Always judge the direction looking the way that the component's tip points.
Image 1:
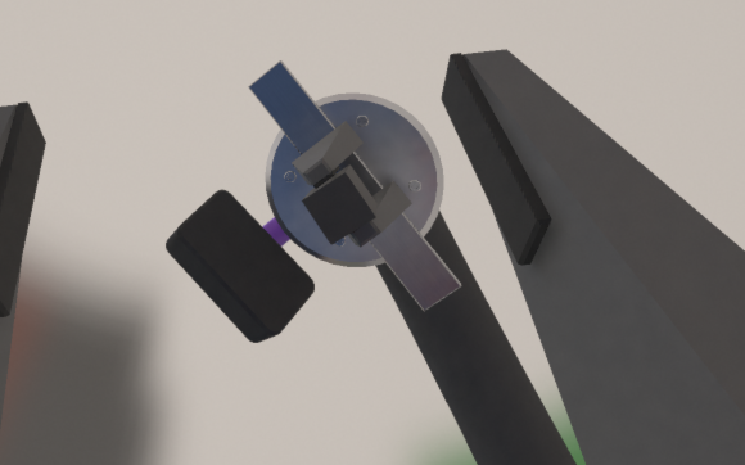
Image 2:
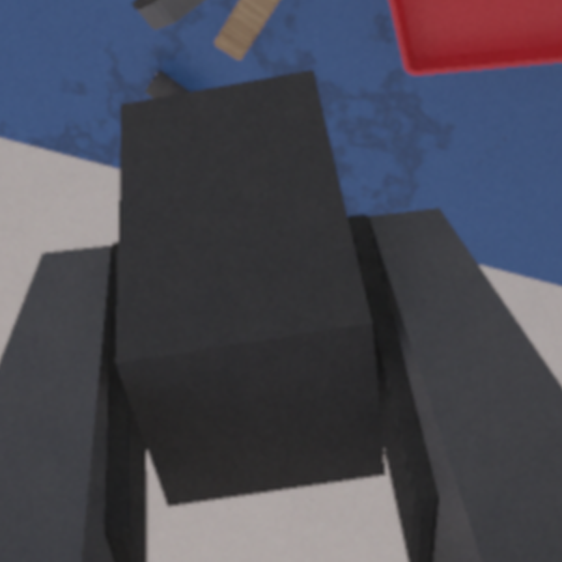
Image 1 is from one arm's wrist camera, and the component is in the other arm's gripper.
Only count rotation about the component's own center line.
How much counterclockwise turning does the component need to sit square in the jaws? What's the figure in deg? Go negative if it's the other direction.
-4
